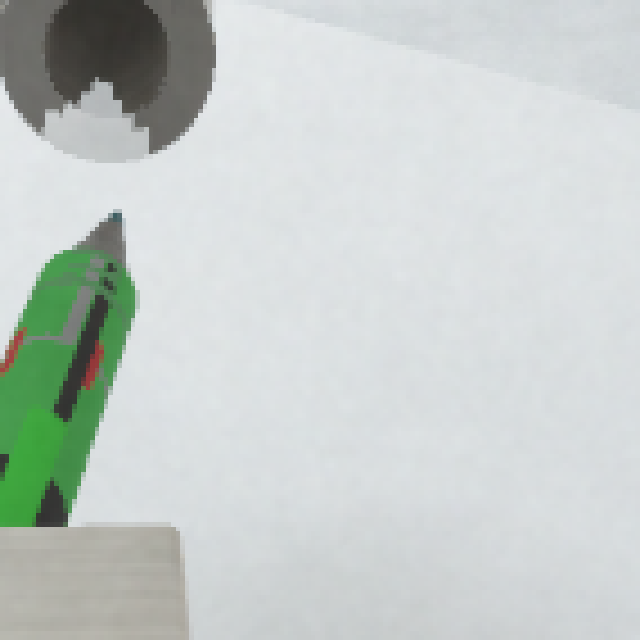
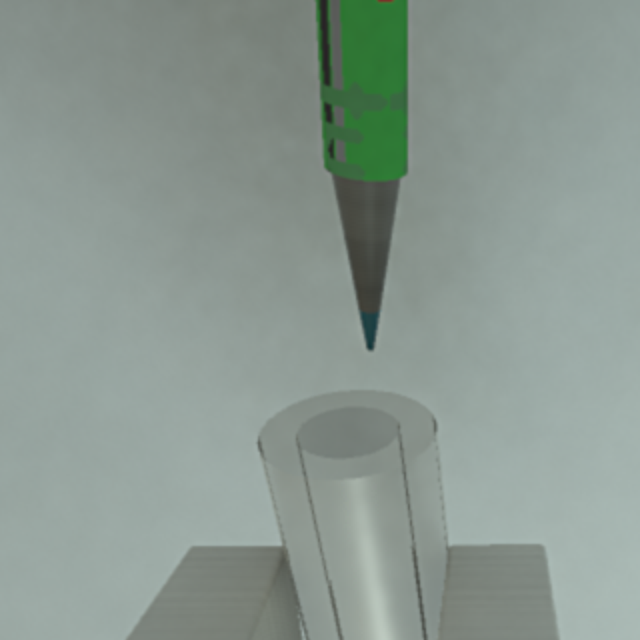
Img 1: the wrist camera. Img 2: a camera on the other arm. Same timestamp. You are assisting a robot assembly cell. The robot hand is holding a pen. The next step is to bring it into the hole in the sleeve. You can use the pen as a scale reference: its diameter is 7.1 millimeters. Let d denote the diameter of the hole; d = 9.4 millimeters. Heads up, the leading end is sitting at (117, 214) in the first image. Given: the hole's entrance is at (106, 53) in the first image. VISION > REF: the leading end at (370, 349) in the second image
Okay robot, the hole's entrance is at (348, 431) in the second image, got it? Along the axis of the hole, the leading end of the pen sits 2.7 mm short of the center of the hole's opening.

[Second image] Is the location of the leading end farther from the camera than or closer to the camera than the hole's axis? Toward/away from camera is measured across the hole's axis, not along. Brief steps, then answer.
The second image: leading end at (370, 349), hole at (348, 431)
The first image: leading end at (117, 214), hole at (106, 53)
Let g be the gap along the axis, d the offset away from the second image's camera, and s the offset to the right in the second image
s ≈ 3.2 mm
In the second image it looks 7.5 mm out along the axis: 0.88 g + 0.48 d - 0.01 s = 7.5
In the first image it looks 11.2 mm out along the axis: 0.24 g + 0.85 d + 0.47 s = 11.2
Solving: g = 2.8 mm, d = 10.6 mm
Answer: Farther
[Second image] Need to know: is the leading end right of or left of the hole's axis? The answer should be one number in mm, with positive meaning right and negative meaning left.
+3.2
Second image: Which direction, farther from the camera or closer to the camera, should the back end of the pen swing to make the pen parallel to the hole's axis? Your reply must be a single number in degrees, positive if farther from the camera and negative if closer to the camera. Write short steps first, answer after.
If it were straight, the pen would be seen about 66° from end-on
It's seen about 66° from end-on
Its back end leans 66 - 66 = 0°
Answer: 0
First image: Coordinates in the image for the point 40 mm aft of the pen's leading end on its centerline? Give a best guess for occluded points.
(29, 446)
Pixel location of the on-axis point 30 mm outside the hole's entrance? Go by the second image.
(282, 48)
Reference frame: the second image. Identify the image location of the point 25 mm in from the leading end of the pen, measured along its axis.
(363, 53)
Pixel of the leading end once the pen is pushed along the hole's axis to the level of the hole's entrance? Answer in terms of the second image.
(374, 375)
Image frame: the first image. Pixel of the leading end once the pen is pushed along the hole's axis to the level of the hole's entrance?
(118, 203)
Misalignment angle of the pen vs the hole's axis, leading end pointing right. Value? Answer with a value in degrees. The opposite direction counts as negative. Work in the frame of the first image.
+6
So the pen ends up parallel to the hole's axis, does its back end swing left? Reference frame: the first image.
No
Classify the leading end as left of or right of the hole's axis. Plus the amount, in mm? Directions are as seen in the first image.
Right, 2.1 mm
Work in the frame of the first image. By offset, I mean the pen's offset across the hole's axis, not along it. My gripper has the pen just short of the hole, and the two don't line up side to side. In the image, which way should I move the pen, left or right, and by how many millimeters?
Left, 2.1 mm
